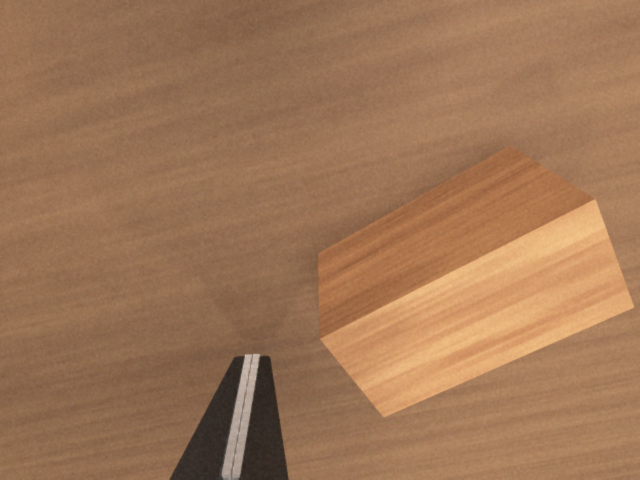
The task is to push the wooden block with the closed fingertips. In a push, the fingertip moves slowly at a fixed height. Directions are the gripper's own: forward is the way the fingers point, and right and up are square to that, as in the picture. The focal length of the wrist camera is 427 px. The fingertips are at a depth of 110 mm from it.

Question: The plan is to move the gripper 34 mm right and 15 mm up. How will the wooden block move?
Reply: It slides, and turns counterclockwise by about 15° (seen from above).
